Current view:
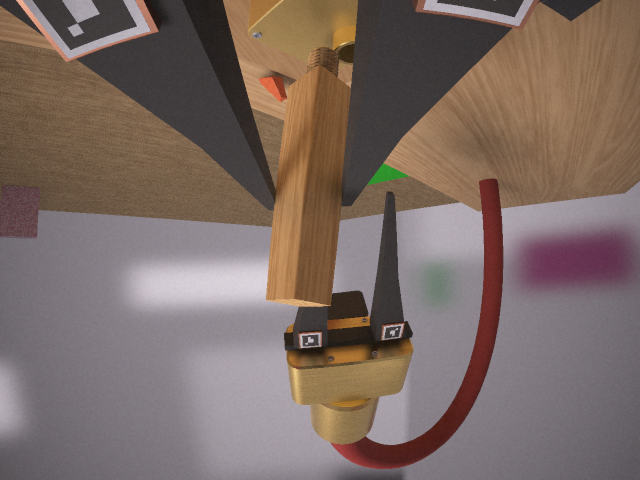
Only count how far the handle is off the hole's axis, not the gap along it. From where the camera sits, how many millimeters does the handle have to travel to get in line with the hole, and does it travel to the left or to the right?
15.6 mm, to the right
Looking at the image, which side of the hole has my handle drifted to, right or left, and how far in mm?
Left, 15.6 mm
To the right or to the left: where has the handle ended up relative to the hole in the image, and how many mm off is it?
To the left, 15.6 mm
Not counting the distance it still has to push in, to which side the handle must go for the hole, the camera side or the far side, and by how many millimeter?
To the far side, 1.6 mm.
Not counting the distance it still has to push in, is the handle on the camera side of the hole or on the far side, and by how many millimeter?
On the camera side, 1.6 mm.
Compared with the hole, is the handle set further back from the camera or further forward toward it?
Further forward
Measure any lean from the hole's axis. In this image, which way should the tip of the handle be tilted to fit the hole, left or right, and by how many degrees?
Left, 6.0 degrees
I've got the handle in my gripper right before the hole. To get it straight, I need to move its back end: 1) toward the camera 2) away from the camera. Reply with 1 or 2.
2
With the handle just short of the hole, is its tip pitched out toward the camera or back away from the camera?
Back away from the camera
